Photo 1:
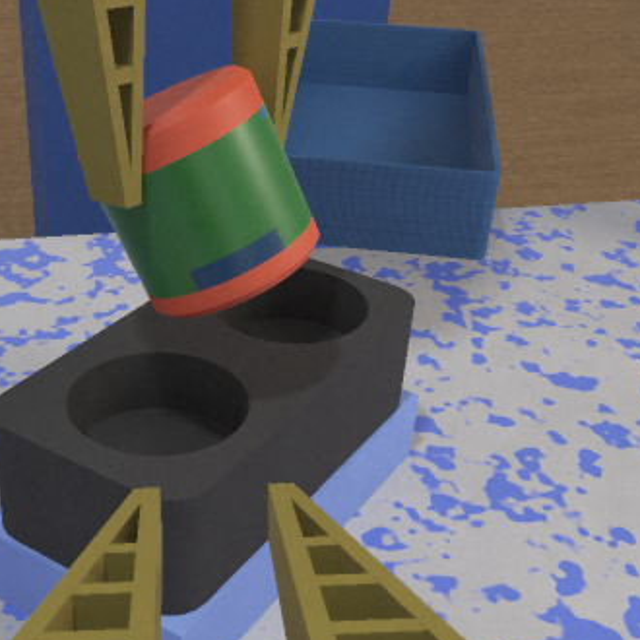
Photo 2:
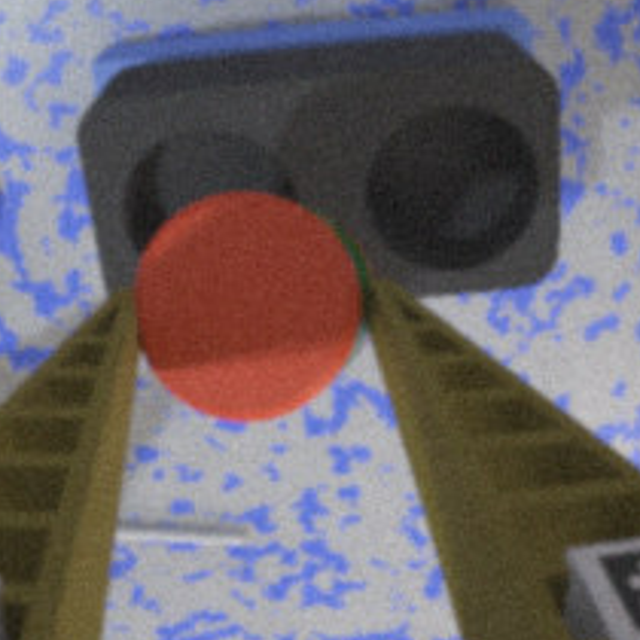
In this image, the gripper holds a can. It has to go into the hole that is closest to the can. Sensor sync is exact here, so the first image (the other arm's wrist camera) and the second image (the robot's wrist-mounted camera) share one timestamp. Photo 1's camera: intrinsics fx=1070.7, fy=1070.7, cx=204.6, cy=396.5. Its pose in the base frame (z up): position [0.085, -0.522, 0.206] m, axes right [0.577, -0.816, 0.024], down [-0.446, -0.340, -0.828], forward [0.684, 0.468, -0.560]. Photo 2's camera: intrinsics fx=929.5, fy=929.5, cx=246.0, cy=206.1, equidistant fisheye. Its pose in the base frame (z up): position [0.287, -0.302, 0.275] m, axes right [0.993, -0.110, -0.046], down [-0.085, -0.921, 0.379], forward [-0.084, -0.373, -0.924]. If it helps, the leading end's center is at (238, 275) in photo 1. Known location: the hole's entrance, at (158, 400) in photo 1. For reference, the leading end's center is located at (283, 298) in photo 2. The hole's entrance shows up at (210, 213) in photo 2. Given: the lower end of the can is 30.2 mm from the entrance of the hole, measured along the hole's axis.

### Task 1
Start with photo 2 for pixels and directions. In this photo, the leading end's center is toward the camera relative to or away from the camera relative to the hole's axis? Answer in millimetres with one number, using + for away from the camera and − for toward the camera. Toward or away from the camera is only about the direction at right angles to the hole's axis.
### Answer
6.1

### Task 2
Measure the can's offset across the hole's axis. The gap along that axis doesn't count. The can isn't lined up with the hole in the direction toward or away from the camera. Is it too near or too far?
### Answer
Too far

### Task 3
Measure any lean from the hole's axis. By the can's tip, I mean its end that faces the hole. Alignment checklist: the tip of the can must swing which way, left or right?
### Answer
left

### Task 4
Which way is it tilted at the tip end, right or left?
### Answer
right

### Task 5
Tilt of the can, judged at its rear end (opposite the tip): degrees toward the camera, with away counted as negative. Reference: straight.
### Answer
24.4°

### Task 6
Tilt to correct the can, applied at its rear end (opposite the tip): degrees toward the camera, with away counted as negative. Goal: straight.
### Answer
-24.4°

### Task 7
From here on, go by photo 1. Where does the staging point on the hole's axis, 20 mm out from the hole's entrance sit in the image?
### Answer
(158, 330)

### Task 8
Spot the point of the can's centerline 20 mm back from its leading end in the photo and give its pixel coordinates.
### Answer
(203, 199)

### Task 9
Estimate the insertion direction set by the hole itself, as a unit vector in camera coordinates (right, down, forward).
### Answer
[-0.02, 0.83, 0.56]

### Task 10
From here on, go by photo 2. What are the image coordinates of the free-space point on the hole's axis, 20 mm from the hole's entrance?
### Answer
(203, 246)

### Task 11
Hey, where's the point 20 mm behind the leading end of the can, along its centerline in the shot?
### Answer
(265, 302)

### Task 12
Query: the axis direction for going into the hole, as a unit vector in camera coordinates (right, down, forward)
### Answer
[0.05, -0.38, 0.92]

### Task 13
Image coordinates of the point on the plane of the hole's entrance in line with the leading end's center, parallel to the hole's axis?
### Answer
(284, 243)

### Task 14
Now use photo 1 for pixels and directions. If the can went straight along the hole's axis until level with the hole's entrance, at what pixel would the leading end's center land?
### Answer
(233, 382)
